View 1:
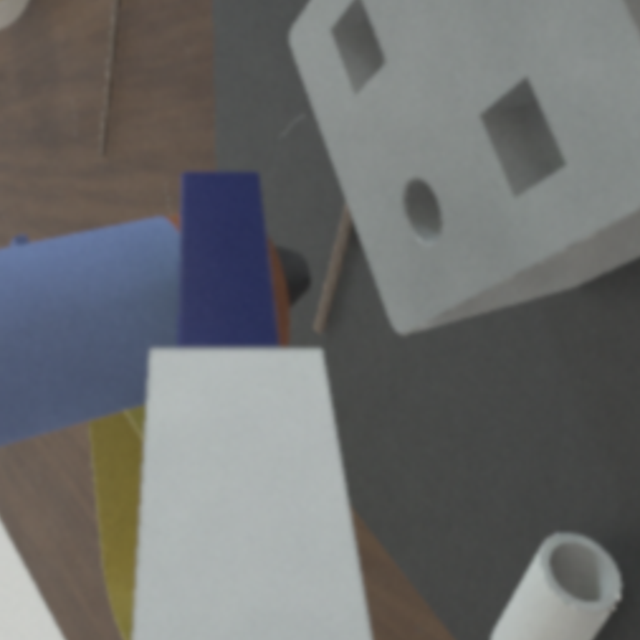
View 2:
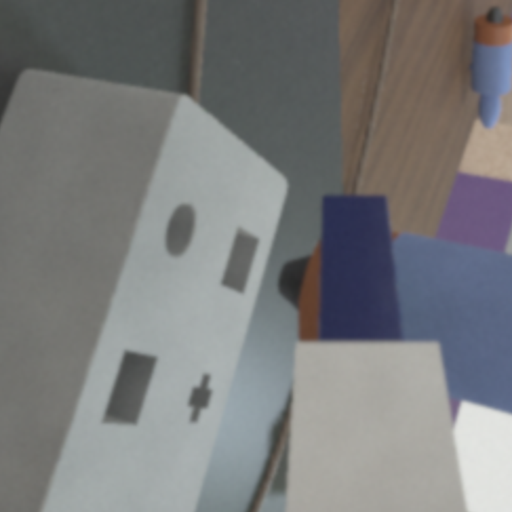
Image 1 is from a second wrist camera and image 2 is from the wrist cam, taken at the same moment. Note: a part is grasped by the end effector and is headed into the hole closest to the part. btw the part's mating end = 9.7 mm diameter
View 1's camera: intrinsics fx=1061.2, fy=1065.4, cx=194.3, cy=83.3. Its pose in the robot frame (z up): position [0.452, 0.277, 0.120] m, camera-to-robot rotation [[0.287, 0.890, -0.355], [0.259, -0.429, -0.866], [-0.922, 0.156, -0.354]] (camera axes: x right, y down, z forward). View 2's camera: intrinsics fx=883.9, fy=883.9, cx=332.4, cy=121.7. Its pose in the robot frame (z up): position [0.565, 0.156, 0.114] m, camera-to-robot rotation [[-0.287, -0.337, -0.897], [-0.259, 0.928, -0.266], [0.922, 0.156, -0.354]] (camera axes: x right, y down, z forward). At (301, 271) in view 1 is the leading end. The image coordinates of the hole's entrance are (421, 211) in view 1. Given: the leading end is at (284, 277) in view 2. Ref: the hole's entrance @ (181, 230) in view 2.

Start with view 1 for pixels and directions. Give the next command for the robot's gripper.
Shift the part 4 mm up in the image and 5 mm away from the camera. Then push it straight in.
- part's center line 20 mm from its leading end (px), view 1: (166, 304)
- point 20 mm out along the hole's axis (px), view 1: (304, 238)
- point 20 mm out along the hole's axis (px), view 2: (280, 253)
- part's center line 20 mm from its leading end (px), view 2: (399, 305)
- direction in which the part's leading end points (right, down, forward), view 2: [-0.92, -0.16, 0.35]
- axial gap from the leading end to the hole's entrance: 24 mm
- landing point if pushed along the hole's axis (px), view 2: (160, 247)
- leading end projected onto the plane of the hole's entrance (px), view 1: (448, 235)
